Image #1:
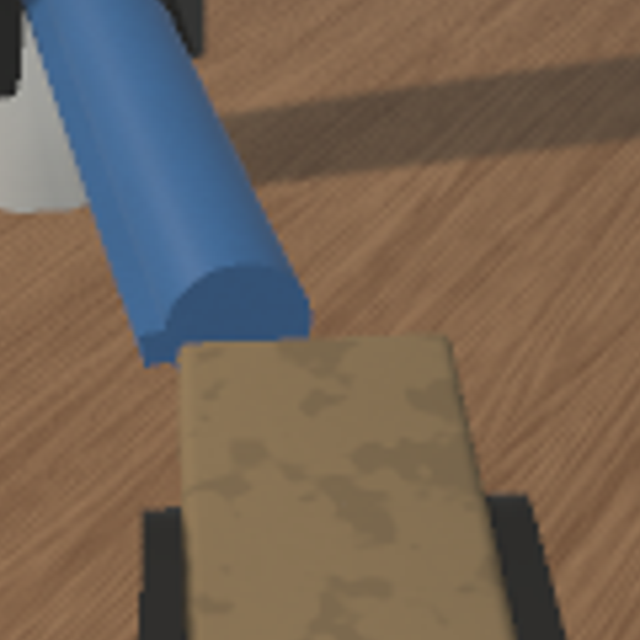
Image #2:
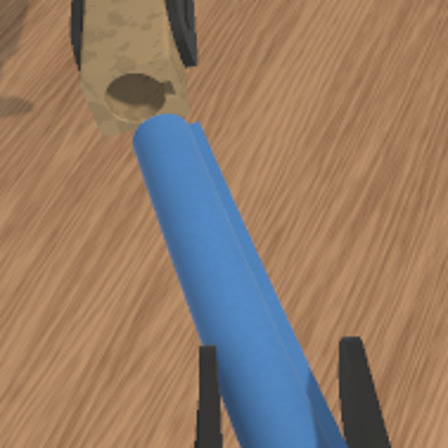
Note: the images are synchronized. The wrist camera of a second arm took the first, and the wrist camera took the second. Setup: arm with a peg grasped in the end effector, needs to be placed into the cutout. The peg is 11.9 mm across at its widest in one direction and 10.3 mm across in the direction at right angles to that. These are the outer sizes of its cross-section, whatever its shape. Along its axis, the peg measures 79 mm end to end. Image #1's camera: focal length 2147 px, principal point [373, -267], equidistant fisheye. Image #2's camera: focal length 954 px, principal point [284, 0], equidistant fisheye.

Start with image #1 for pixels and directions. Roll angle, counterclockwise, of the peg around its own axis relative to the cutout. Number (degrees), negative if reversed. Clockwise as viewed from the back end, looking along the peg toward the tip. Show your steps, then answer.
Across its tip, its midline runs from [153, 349] to [322, 307]
Matched to the cutout, that would run from [152, 340] to [323, 316]
So it's rolled about 7° clockwise
So: -7
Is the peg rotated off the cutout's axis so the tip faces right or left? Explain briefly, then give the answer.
Tip at [238, 328]
50 mm back along its center line: [111, 28]
If it were straight, that would be at [217, 6]
The difference has a component of 107.0 px left
At about 11.29 px/mm, that's 107.0 / 11.29 = 9.5 mm
Its back end leans asin(9.5 / 50) = 11° that way, so its tip points right
So: Right
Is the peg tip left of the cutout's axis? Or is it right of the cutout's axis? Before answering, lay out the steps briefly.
Tip at [238, 328], cutout at [315, 426]
Gap along the axis ≈ 12.2 mm
Pushed straight in, it lands at [246, 436]
Its miss has a component of 70.2 px left
Scale that way ≈ 15.9 px/mm
Offset = 70.2 / 15.9 = 4.4 mm
So: Left
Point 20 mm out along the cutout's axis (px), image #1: [295, 256]
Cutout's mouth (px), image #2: [135, 98]
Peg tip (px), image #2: [162, 138]
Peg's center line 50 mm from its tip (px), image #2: [251, 366]
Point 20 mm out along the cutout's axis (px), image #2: [137, 173]
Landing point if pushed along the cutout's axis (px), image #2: [159, 94]
